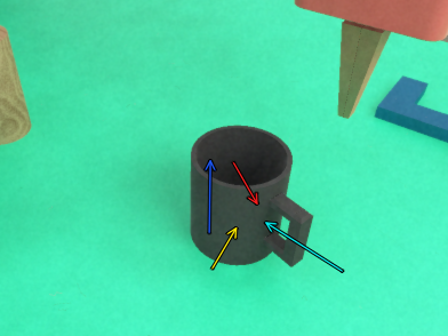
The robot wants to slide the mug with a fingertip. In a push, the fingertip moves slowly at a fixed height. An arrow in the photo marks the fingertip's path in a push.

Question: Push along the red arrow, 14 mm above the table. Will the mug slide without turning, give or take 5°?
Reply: No.
